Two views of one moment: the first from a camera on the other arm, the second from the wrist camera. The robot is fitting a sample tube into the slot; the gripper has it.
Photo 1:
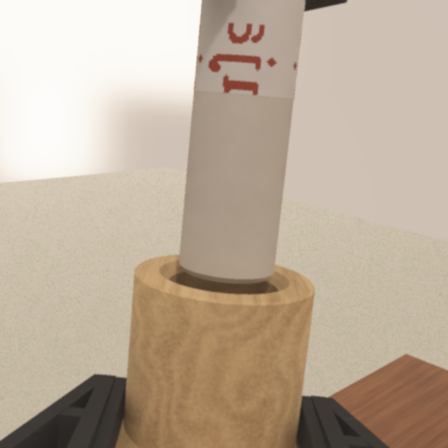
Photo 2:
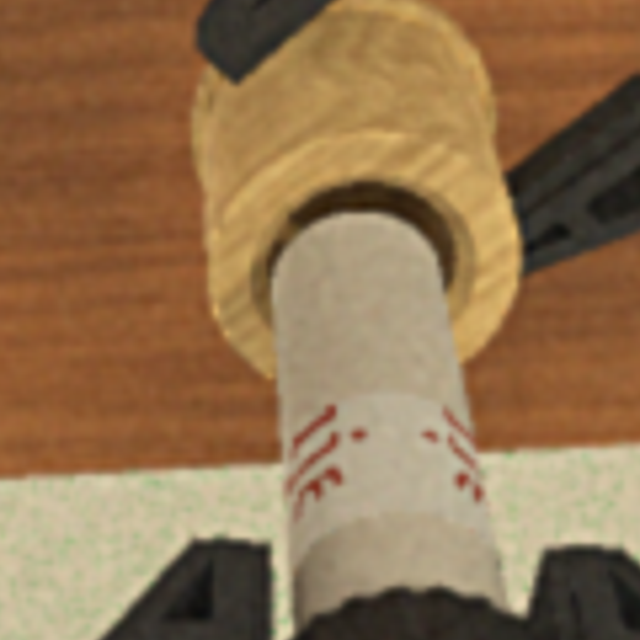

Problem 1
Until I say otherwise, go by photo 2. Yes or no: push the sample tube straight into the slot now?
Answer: Yes. It's lined up and straight, so push it straight in.
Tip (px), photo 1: [225, 271]
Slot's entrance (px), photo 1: [224, 275]
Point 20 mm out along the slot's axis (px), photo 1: [235, 159]
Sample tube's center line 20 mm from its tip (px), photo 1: [237, 156]
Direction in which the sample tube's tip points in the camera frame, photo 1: [-0.08, 0.98, 0.18]
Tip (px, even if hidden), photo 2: [355, 280]
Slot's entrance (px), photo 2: [363, 274]
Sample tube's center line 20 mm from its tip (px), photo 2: [371, 399]
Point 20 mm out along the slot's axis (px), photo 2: [380, 393]
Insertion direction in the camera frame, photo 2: [0.02, -0.63, 0.78]
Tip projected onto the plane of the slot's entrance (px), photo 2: [355, 278]
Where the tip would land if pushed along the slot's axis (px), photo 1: [225, 274]
